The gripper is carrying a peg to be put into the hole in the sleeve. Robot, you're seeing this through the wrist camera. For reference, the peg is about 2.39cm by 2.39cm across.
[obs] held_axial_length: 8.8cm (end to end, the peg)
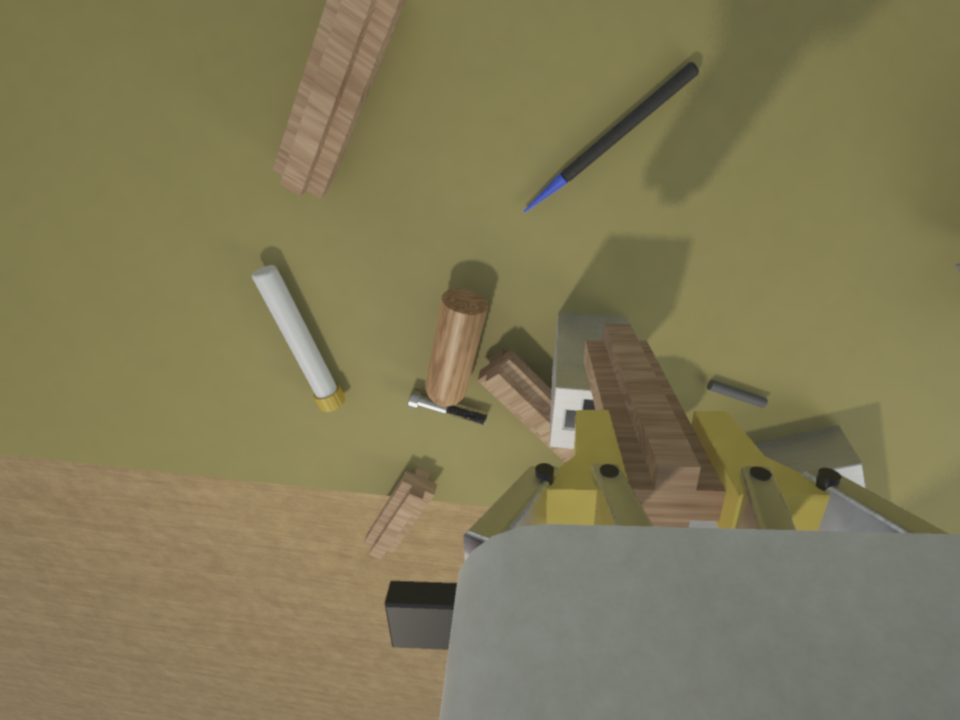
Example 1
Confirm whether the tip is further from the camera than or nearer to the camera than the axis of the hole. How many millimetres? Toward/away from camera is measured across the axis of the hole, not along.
nearer, 40 mm

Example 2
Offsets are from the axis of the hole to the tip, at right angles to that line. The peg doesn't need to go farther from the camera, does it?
Yes, it does.

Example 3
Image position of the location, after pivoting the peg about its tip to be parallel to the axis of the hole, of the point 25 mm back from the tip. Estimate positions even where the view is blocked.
(619, 391)

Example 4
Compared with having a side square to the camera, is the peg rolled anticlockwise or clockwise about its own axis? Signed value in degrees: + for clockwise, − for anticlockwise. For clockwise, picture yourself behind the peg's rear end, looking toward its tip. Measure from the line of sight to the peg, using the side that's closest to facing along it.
23

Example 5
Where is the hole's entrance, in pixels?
(592, 422)

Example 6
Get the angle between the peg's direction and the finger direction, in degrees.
0 deg

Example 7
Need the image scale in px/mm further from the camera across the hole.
1.6

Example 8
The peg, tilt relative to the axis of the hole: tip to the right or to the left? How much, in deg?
left, 6 deg

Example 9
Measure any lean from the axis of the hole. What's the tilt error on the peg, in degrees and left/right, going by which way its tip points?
6° left

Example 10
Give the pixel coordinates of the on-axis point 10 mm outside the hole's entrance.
(593, 438)

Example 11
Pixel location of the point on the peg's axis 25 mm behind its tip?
(626, 381)

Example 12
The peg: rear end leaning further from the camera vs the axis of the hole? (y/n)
no

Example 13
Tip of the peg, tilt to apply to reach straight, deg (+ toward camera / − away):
9°

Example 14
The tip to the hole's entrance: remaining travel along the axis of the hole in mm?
2 mm

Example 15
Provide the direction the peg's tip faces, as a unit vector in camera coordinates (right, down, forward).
[0.07, -0.45, 0.89]

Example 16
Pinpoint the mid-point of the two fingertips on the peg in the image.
(647, 435)

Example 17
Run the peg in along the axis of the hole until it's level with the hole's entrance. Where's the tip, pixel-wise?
(614, 347)

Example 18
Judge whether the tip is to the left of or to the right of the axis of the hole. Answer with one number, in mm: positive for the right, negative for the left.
12

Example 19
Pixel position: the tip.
(614, 351)

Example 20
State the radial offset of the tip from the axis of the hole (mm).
42 mm
